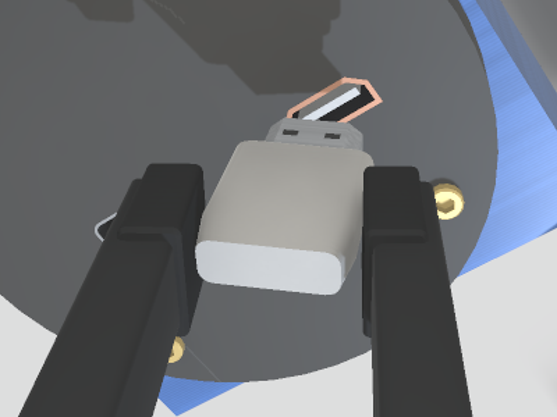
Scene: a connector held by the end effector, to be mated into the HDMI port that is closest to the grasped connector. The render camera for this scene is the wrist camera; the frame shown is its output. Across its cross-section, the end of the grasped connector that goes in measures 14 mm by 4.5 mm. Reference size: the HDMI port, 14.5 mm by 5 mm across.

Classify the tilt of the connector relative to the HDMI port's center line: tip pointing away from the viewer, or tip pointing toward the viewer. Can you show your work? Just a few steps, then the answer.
If it were straight, the connector would be seen about 28° from end-on
It's seen about 34° from end-on
Its rear end leans 34 - 28 = 6° away from the viewer, so its tip points toward the viewer
Answer: toward
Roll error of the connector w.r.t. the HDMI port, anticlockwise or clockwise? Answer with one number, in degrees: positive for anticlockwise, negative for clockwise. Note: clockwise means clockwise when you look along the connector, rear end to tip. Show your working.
Across its tip, its midline runs from (271,128) to (363,136)
Matched to the HDMI port, that would run from (280,151) to (355,112)
So it's rolled about 35° clockwise
Answer: -35
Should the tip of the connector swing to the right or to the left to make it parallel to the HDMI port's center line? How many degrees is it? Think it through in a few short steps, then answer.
Tip at (317,132)
30 mm back along its center line: (270,262)
If it were straight, that would be at (295,249)
The difference has a component of 23.5 px to the left
At about 8.41 px/mm, that's 23.5 / 8.41 = 2.8 mm
Its rear end leans asin(2.8 / 30) = 5° that way, so its tip points to the right
Answer: 5° left
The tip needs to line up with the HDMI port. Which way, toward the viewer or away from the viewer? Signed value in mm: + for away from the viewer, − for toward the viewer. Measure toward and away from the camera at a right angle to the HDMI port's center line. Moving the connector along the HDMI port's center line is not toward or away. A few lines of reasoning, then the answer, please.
Tip at (317,132), HDMI port at (328,110)
Gap along the axis ≈ 6.9 mm
Pushed straight in, it lands at (320,111)
Its miss has a component of 3.0 px away from the viewer
Scale that way ≈ 5.66 px/mm
Offset = 3.0 / 5.66 = 0.5 mm
Answer: -0.5
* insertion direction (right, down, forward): [0.02, -0.46, 0.89]
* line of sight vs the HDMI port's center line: 27°
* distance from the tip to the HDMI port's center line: 1.2 mm
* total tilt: 7°
